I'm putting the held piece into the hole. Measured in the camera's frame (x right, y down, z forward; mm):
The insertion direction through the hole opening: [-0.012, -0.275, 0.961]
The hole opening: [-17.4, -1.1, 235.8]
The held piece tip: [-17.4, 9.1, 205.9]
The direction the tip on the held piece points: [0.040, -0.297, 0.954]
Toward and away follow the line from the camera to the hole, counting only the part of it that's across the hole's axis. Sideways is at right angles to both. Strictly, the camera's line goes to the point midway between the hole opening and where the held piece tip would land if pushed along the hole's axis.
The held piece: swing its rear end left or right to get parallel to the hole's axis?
right
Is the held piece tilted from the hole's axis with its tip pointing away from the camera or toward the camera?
toward
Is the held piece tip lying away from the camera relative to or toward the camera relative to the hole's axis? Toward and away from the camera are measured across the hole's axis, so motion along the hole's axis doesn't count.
away
